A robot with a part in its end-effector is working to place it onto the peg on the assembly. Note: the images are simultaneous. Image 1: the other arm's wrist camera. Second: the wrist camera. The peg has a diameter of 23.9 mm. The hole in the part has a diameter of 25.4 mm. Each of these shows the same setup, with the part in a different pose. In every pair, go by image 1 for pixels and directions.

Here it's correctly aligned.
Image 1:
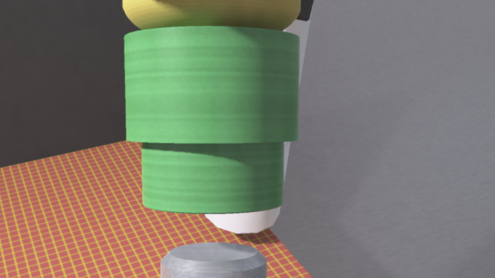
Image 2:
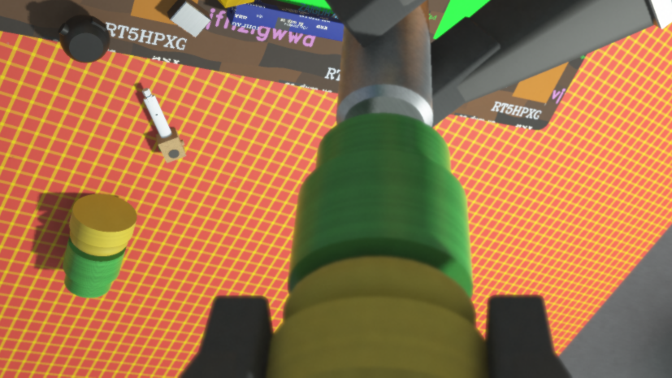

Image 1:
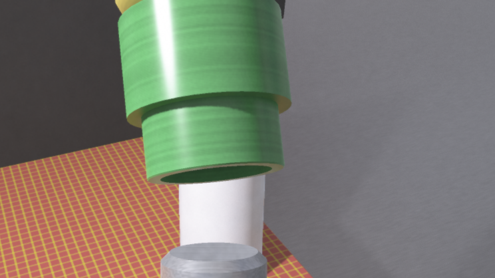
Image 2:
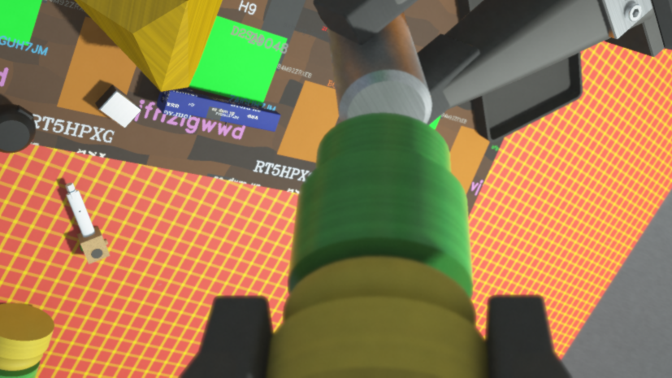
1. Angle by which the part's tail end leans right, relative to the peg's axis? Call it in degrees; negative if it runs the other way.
-5.6

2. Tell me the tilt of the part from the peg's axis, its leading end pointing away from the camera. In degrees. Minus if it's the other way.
-12.2

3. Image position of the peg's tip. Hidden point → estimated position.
x=213, y=251

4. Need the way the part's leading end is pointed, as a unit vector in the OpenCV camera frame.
[0.11, 0.99, -0.09]

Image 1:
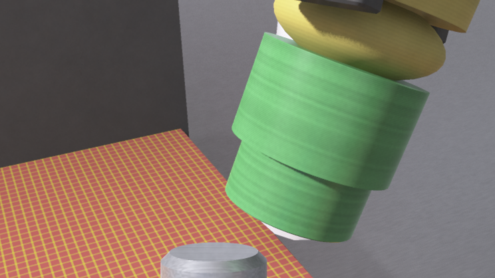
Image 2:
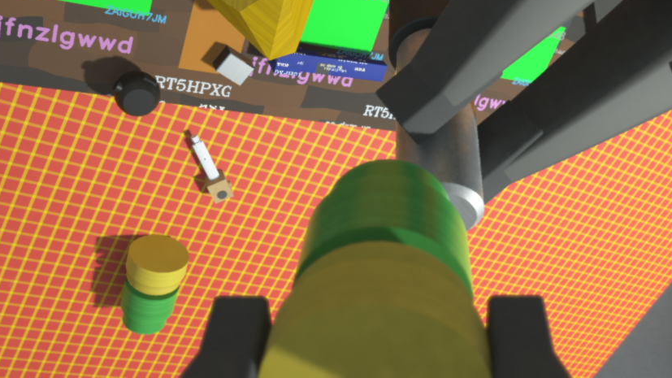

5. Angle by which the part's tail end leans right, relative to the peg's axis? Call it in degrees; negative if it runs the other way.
19.3

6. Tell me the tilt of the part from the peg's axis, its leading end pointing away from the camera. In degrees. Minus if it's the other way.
10.4

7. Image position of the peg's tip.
x=213, y=251

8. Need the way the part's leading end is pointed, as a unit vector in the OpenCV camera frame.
[-0.33, 0.90, 0.28]

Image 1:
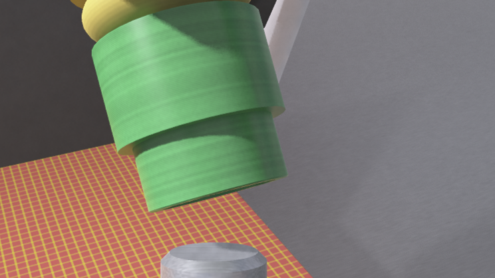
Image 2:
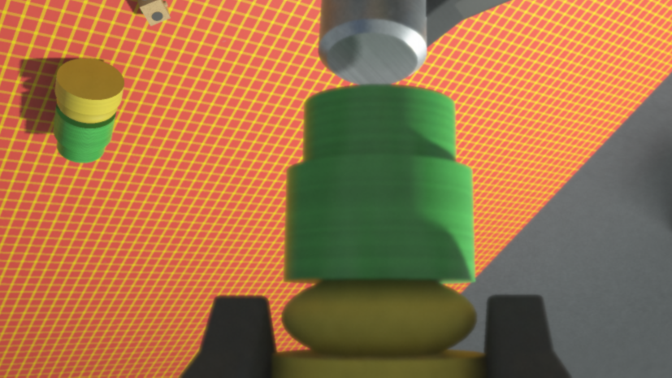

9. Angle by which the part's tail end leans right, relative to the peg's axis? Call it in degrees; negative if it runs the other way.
-14.6

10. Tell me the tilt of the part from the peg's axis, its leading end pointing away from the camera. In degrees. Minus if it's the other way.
-8.7

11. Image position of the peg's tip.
x=213, y=251

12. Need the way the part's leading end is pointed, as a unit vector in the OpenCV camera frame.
[0.26, 0.97, -0.02]

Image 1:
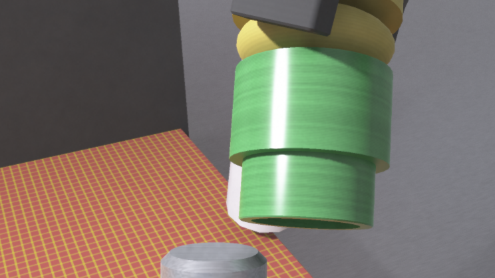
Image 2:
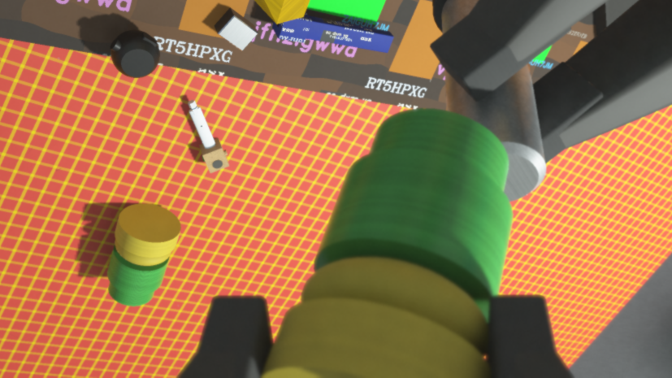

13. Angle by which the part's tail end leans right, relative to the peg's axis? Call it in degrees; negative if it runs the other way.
3.4

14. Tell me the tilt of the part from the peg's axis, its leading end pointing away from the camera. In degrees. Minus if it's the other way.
-14.1

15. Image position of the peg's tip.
x=213, y=251

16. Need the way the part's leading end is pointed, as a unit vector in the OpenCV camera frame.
[-0.07, 0.99, -0.13]
